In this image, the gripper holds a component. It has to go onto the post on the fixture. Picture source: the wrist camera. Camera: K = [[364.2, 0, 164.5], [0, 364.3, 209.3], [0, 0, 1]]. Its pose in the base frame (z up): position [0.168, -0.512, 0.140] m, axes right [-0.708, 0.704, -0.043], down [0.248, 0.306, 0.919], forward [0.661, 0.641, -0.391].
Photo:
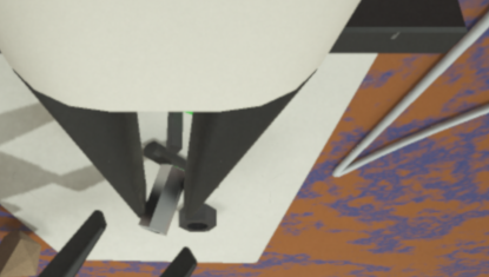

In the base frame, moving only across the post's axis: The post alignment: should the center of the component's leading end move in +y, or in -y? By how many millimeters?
+y, 1 mm
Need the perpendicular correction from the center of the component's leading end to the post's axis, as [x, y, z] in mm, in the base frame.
[1.4, 0.5, 0.0]
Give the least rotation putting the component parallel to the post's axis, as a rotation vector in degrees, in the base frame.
[-4, -20, 0]
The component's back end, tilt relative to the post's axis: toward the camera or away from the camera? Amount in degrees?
away, 12 deg
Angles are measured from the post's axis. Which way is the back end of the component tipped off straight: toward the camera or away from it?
The back end is tipped away from the camera.
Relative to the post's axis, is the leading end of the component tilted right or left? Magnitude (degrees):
right, 17 deg
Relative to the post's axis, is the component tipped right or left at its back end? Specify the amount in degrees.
left, 17 deg
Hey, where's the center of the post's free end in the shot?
(174, 149)
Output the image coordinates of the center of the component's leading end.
(174, 170)
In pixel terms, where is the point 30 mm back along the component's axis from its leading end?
(153, 228)
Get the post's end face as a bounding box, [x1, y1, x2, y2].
[165, 144, 182, 154]
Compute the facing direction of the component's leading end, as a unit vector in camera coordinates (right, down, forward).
[0.34, -0.92, 0.18]
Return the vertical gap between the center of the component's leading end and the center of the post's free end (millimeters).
12 mm
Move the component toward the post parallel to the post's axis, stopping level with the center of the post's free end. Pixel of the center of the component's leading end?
(175, 148)
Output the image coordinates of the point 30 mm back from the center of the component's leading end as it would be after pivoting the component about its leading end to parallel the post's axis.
(172, 229)
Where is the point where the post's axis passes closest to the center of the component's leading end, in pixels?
(173, 171)
